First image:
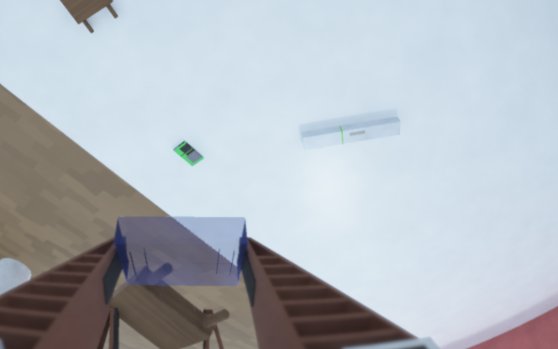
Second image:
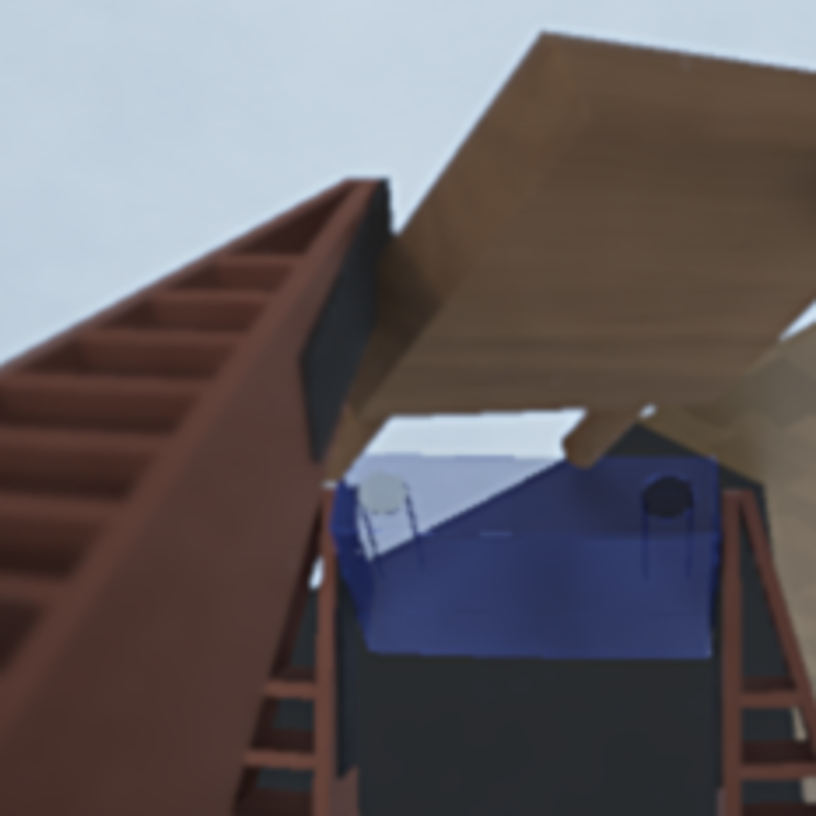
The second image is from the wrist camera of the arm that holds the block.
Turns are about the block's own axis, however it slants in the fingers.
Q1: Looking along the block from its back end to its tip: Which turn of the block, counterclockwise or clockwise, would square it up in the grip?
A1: Clockwise

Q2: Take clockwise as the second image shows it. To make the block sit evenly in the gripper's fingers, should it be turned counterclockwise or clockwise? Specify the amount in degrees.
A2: Clockwise, 27.1°
